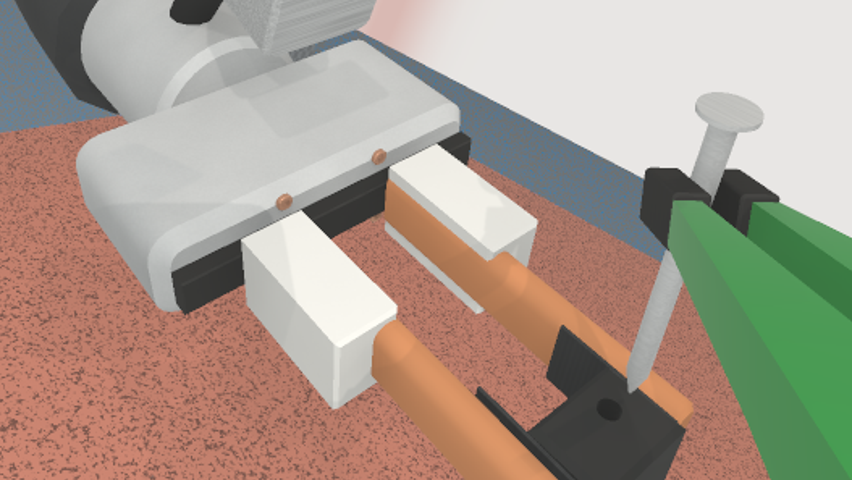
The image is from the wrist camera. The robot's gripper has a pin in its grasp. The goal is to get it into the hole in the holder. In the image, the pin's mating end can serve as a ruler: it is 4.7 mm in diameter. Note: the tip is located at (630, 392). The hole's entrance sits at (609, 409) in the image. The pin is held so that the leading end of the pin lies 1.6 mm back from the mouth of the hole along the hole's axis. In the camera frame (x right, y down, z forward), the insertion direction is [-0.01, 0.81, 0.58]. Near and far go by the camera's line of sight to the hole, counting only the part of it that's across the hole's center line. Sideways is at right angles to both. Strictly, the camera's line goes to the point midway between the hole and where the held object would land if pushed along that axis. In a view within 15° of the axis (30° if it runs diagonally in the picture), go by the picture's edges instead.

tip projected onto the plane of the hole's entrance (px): (628, 396)

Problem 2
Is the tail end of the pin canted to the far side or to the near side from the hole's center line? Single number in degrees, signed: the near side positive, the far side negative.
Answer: -1
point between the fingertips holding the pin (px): (689, 194)

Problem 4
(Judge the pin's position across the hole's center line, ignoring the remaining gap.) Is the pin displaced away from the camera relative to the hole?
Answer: Yes

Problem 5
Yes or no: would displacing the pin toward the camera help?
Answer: Yes
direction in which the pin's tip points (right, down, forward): [-0.02, 0.82, 0.58]

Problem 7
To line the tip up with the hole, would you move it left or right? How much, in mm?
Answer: 3 mm left
